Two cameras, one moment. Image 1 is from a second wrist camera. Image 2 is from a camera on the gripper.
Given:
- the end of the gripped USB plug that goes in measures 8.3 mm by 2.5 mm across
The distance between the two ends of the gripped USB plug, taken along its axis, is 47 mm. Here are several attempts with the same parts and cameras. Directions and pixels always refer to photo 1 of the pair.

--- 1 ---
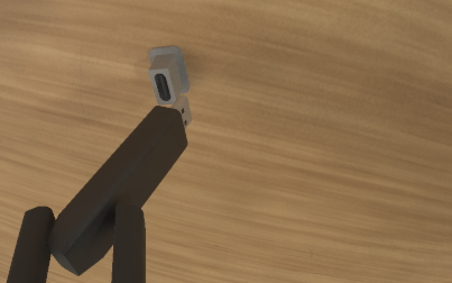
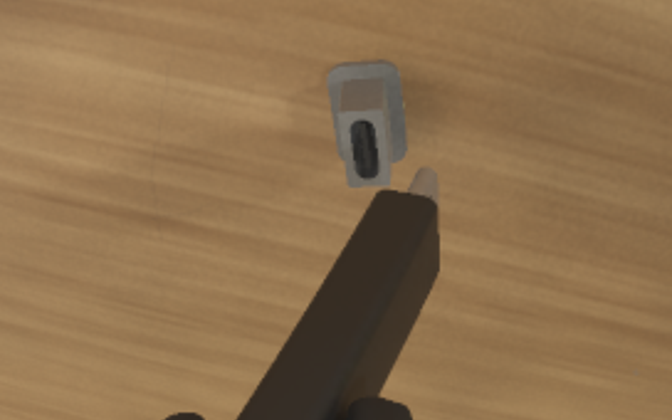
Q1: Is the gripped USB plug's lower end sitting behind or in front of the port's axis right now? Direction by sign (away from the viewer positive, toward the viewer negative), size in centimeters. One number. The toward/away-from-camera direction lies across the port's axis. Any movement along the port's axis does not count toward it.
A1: -0.3

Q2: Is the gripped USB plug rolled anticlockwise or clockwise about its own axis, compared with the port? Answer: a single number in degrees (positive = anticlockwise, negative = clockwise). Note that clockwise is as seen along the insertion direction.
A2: -2
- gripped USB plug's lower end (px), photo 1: [186, 107]
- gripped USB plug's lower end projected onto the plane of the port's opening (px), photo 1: [192, 88]

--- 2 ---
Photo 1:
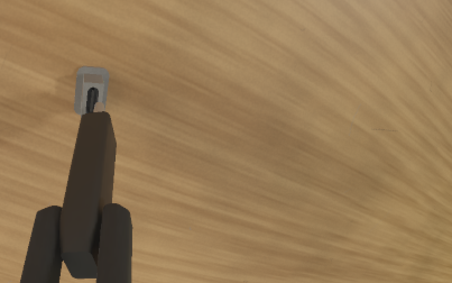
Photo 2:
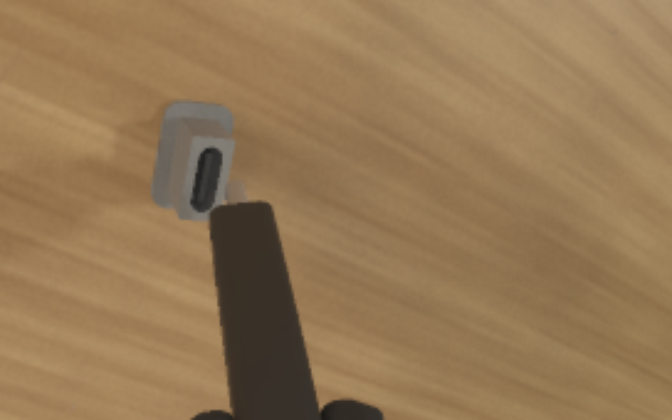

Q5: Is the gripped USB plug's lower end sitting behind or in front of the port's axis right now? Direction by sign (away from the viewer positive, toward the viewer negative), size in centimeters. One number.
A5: 0.1

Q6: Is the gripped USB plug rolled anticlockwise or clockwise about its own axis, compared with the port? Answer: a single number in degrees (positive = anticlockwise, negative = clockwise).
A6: 17
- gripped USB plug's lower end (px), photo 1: [101, 114]
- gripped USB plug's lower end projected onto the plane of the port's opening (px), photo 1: [100, 105]
